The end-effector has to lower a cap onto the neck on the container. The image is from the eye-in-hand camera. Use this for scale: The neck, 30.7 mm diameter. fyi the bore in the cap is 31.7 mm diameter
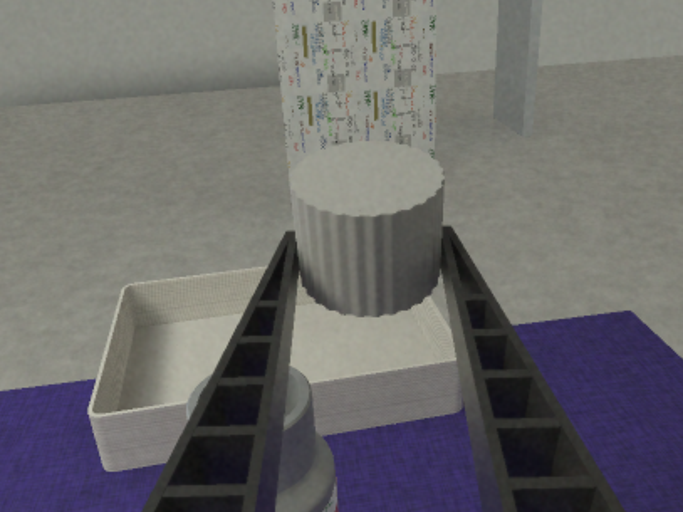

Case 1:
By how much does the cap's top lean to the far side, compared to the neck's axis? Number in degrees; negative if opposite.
-10
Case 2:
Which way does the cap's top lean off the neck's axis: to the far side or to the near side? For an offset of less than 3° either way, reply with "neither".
near side
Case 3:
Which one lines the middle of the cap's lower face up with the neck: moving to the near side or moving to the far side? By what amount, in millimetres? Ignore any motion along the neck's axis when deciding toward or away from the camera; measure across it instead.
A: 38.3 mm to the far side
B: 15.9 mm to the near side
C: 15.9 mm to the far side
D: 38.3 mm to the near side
B
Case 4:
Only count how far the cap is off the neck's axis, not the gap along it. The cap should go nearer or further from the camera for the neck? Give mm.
Nearer, 15.9 mm.
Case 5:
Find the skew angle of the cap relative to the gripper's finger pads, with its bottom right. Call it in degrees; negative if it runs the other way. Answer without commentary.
0
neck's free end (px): (249, 396)
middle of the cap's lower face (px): (369, 270)
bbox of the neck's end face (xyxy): [188, 360, 309, 438]
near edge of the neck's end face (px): (246, 438)
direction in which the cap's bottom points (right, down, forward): [0.04, 0.82, 0.56]
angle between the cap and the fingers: 90°
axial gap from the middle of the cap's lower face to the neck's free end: 23.2 mm
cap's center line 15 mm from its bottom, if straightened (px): (367, 216)
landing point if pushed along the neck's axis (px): (372, 346)
